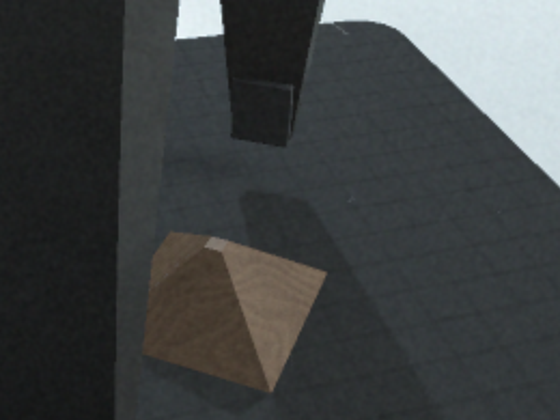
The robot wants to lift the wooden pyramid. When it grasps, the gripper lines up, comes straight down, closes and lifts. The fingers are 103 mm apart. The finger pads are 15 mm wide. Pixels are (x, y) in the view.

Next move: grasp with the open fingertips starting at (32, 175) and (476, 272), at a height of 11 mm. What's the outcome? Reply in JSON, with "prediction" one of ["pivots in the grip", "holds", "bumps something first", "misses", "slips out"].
{"prediction": "misses"}
